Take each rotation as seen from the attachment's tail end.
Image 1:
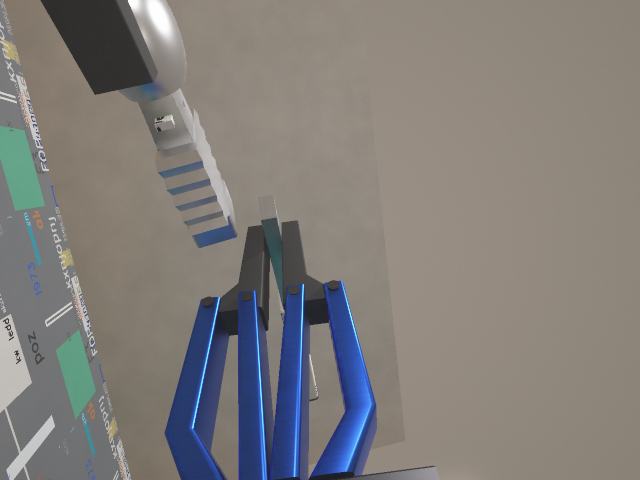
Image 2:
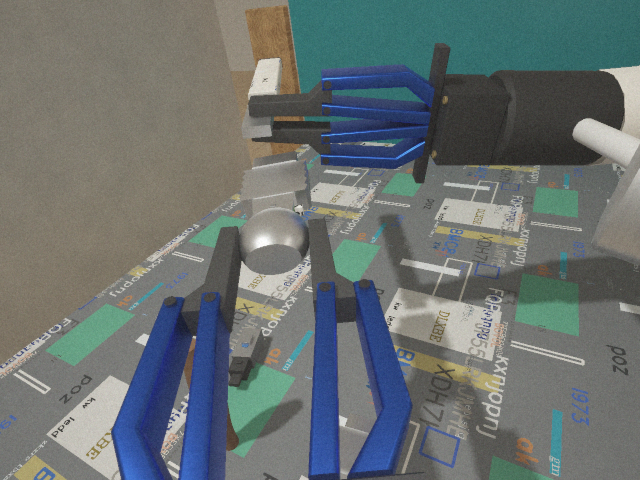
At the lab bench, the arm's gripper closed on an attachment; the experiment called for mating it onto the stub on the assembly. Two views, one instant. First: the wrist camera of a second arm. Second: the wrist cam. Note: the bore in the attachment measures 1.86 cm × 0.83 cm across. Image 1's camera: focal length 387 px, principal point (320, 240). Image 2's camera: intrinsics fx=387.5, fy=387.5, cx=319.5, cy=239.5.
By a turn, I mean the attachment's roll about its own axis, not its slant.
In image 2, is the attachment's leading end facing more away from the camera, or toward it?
away
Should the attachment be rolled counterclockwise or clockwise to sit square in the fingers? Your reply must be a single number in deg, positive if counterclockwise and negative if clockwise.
-6
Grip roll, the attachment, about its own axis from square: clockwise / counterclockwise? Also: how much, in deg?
6 degrees counterclockwise
